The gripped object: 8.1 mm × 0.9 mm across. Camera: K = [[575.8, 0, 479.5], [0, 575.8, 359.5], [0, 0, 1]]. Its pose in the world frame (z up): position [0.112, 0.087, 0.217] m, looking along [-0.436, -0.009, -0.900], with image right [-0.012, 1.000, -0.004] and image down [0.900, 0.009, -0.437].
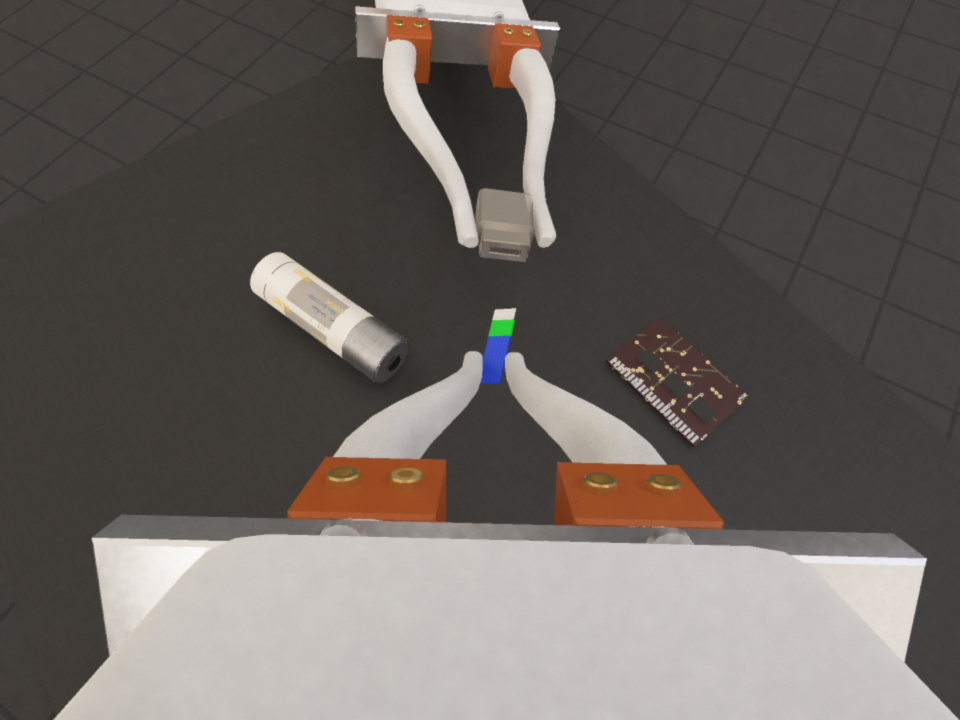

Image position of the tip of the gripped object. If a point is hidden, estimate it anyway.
(506, 309)
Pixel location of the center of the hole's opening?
(504, 251)
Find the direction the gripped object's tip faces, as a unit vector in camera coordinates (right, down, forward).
[0.23, -0.91, 0.36]
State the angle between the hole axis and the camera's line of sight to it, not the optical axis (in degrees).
44 deg
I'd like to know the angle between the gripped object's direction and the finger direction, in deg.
56 deg
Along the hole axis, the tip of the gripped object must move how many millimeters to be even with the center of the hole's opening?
3.7 mm
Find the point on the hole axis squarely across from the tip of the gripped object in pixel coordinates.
(505, 260)
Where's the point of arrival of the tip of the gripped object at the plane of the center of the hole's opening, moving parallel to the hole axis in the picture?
(505, 301)
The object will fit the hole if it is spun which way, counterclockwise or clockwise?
clockwise
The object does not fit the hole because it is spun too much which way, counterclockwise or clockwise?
counterclockwise
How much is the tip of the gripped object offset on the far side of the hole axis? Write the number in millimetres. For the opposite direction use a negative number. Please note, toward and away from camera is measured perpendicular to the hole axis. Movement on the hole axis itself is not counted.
22.9
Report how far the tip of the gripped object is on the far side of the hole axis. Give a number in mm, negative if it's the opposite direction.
22.9
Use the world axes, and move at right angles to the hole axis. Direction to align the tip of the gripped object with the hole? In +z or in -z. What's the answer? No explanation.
+z
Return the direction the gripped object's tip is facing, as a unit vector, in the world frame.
[-0.97, 0.21, 0.07]
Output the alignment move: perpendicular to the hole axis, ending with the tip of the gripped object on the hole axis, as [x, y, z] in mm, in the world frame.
[-3.9, -1.1, 22.5]
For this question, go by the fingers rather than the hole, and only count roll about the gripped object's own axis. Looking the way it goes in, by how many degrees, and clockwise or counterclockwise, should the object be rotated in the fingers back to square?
It should be rotated 30° clockwise back to square.
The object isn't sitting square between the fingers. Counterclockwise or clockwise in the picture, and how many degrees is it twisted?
Counterclockwise, 30°
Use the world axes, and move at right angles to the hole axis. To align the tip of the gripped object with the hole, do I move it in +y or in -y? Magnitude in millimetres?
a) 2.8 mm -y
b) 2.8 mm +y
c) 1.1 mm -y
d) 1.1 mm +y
c
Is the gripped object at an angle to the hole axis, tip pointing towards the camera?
yes
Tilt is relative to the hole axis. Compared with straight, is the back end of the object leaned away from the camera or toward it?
Away from the camera
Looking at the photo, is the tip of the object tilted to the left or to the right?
To the right.
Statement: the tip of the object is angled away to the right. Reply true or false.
true
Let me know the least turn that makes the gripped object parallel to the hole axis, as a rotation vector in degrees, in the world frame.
[-2, -14, 12]
